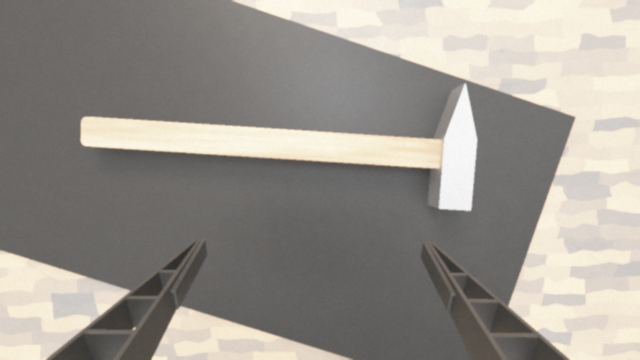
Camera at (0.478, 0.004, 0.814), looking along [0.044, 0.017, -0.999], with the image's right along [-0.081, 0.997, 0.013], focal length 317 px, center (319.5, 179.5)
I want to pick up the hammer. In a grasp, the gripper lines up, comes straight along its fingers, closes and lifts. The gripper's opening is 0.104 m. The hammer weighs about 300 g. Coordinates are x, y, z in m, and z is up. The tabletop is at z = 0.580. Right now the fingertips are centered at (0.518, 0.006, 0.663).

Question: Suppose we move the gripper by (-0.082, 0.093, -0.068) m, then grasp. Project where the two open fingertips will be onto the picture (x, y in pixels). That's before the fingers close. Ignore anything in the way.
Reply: (384, 115) and (533, 118)

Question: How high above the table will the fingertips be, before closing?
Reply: 0.015 m

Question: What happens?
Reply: It's held firmly, and lifts cleanly.

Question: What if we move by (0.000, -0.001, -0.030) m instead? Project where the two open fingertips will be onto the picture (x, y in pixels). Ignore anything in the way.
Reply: (223, 233) and (403, 235)

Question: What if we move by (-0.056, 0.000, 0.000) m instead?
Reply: (214, 129) and (432, 133)

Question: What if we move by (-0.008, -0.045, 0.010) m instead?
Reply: (98, 227) and (331, 230)

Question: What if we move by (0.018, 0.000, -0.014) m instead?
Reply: (213, 273) and (409, 275)
